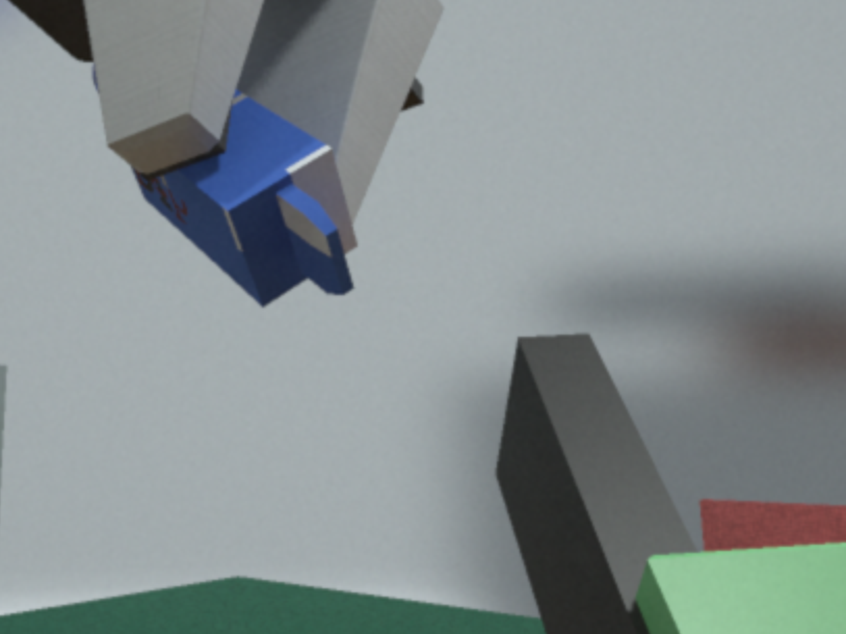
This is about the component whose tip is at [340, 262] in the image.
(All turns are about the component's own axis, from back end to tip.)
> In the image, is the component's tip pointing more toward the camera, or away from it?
toward
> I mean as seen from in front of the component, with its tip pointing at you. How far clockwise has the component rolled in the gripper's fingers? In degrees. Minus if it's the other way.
23.5
